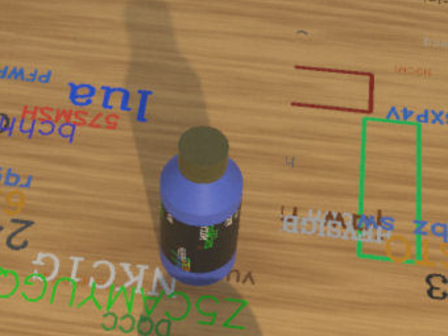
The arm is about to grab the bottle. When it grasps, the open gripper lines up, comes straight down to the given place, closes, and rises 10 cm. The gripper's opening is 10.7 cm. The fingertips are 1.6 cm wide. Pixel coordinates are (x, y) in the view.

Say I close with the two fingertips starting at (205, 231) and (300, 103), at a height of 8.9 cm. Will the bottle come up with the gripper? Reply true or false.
false
